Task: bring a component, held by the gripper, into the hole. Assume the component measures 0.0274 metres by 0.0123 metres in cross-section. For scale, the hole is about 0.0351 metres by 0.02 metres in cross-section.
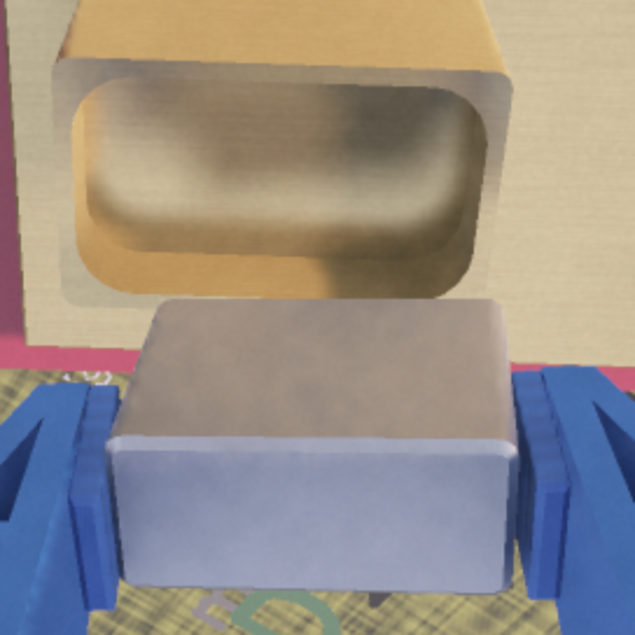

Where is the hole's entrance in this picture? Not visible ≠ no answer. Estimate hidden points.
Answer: (276, 195)
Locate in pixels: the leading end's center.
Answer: (329, 365)
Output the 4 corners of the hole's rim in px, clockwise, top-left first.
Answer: (69, 74), (495, 89), (466, 305), (77, 291)
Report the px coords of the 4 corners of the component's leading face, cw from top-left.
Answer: (164, 303), (495, 303), (490, 426), (174, 423)
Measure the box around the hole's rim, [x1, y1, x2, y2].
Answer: [69, 74, 495, 305]
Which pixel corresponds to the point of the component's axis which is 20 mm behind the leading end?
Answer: (312, 495)
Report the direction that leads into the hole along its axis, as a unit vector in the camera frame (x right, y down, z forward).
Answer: [0.03, -0.57, 0.82]
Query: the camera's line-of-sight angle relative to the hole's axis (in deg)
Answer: 23.7°
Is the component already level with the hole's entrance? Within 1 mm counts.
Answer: No
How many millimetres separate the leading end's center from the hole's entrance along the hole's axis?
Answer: 16 mm
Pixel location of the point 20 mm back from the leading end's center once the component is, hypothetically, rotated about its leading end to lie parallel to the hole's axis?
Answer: (336, 510)
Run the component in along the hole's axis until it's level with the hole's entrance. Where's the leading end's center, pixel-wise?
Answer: (324, 277)
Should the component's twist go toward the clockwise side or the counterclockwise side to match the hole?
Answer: clockwise
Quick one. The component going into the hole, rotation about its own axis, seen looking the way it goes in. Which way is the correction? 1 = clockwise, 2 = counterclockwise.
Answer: 1
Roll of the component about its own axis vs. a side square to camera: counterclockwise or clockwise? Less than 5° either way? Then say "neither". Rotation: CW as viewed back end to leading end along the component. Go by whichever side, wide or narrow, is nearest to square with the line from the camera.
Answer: Counterclockwise
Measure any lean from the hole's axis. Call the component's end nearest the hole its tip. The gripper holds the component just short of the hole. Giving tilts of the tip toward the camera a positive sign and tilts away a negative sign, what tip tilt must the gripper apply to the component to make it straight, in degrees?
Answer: +3.6°
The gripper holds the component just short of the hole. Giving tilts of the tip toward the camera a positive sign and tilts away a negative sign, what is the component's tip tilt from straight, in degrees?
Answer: -3.6°
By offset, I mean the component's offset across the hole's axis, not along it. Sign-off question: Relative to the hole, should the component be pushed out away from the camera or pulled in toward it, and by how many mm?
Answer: In toward the camera, 8 mm
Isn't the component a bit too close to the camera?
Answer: No
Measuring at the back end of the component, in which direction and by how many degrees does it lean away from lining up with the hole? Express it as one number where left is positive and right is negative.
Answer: +4.7°
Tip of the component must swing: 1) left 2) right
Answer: 1
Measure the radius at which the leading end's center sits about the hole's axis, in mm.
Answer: 9 mm
